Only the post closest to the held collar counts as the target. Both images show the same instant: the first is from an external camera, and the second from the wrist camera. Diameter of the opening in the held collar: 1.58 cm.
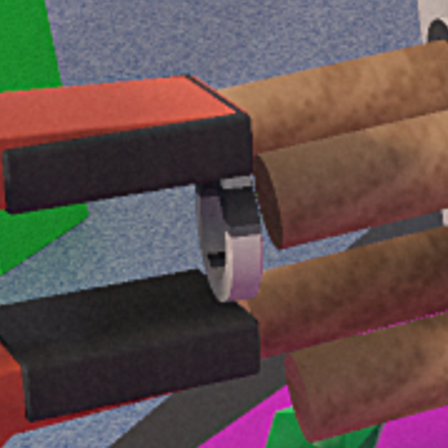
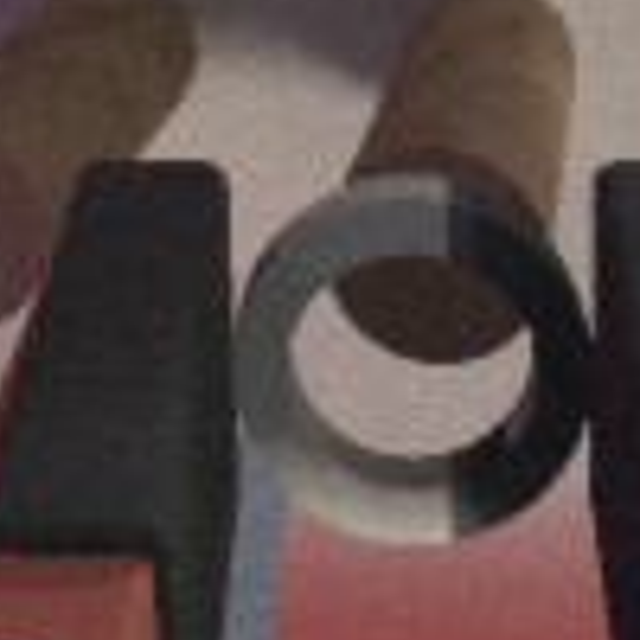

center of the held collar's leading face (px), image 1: (243, 224)
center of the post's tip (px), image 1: (267, 202)
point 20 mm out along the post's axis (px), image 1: (144, 232)
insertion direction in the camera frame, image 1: [0.94, -0.25, 0.25]
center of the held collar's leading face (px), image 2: (411, 342)
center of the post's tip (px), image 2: (434, 256)
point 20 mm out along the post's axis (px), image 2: (399, 380)
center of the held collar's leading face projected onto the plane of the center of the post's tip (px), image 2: (420, 311)
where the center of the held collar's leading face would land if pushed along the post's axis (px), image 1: (275, 216)
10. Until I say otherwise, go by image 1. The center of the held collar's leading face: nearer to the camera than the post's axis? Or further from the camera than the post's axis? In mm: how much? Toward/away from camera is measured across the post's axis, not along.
nearer, 3.2 mm
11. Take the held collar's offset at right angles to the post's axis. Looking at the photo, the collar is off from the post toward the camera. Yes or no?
Yes
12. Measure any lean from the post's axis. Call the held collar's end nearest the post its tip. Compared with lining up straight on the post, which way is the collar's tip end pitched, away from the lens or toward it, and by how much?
Away from the lens, 3°
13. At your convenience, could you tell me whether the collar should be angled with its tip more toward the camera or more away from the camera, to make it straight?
Toward
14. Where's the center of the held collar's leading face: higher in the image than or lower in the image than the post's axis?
lower
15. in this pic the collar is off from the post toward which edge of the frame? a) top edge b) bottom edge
b
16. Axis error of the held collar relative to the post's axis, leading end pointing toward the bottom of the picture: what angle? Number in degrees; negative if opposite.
+6
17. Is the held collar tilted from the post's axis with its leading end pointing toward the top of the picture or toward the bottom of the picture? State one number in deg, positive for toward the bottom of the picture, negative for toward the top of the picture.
+6
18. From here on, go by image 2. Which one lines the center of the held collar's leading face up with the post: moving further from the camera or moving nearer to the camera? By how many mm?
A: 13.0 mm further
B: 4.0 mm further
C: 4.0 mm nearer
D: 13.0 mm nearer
C
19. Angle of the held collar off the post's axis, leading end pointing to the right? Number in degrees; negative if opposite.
-7
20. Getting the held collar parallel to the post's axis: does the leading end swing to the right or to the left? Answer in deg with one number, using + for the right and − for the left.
+7
